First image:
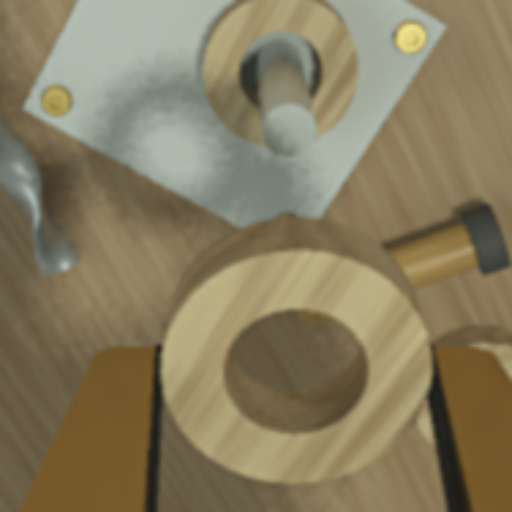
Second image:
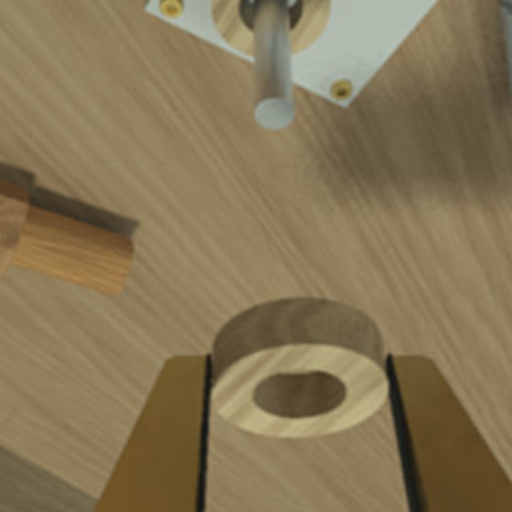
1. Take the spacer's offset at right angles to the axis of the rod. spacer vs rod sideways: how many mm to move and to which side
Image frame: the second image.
3 mm, left

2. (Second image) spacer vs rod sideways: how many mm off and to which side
3 mm, right

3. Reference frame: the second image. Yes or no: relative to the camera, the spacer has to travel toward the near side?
No

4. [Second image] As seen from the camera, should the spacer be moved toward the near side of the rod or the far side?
far

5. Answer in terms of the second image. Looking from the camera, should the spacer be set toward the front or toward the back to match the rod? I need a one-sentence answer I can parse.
It should be set toward the back.

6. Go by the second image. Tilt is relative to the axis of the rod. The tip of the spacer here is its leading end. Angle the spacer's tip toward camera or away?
toward
